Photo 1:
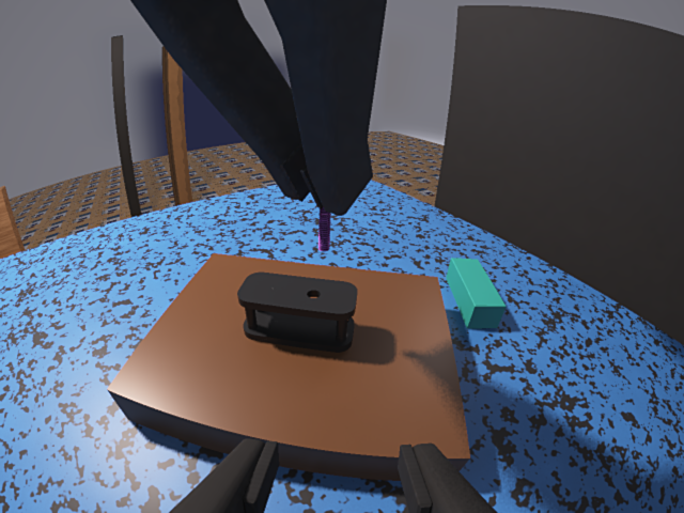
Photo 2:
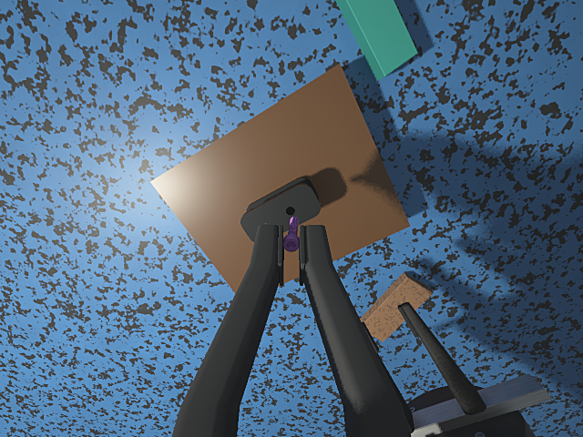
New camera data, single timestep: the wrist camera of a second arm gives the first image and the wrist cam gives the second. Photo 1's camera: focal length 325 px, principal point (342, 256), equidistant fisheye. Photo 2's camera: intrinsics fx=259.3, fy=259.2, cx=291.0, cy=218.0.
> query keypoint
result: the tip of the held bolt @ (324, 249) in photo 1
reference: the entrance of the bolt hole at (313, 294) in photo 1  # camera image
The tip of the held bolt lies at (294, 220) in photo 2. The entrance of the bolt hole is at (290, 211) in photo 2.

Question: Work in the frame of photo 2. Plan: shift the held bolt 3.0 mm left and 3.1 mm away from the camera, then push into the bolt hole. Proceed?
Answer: Yes. It's already straight, so go ahead.
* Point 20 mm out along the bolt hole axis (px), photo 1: (313, 256)
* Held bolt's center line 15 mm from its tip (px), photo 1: (324, 215)
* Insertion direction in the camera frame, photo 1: [-0.05, 0.86, 0.51]
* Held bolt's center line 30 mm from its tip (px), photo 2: (291, 241)
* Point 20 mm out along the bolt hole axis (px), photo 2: (289, 222)
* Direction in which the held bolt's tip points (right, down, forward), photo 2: [0.06, -0.33, 0.94]
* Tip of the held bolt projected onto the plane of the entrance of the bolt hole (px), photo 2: (295, 207)
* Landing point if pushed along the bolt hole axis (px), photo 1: (322, 294)

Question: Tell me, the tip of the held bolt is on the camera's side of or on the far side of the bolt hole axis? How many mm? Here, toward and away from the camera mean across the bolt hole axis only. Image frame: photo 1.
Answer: Far side, 0.2 mm

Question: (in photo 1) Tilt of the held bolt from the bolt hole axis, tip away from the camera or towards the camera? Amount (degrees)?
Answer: Towards, 2°
